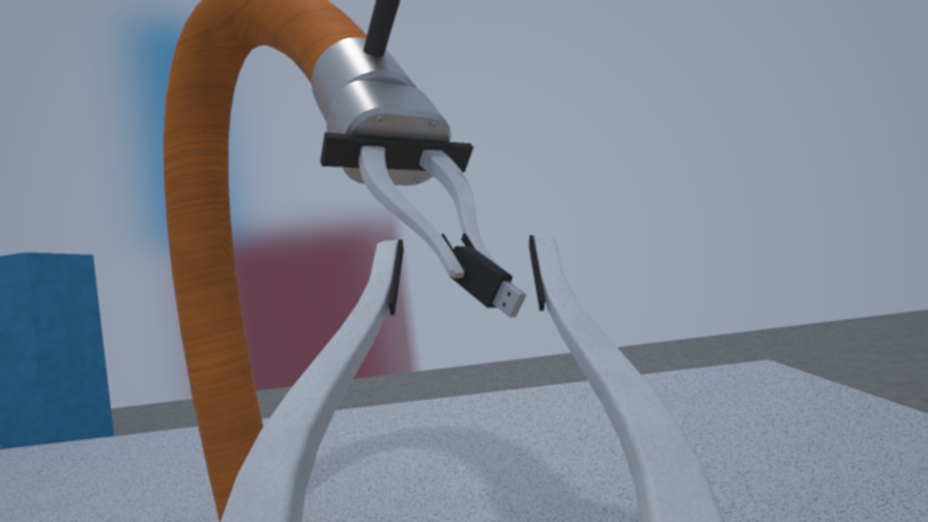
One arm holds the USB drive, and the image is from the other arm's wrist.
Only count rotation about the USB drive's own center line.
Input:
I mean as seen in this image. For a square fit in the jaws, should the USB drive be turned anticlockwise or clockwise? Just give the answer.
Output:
Anticlockwise
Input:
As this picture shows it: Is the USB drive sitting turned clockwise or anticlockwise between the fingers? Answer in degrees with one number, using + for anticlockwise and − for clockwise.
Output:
-14
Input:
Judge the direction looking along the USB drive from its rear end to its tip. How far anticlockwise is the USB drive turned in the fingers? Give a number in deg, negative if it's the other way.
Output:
14
